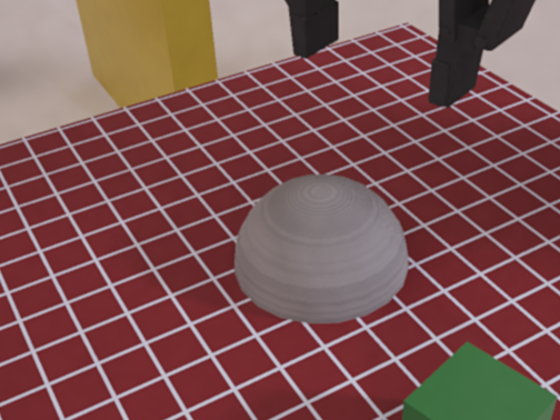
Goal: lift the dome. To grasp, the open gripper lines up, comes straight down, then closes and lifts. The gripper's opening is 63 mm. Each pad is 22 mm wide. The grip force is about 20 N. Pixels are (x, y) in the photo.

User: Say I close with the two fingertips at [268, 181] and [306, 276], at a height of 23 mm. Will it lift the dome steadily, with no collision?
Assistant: No.
